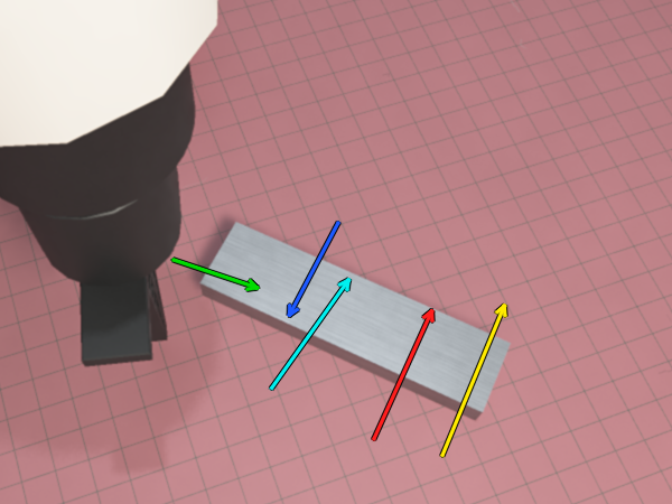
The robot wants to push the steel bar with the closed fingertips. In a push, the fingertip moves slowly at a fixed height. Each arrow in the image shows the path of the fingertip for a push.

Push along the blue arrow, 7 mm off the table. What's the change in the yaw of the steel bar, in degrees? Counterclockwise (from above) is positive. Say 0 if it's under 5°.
26
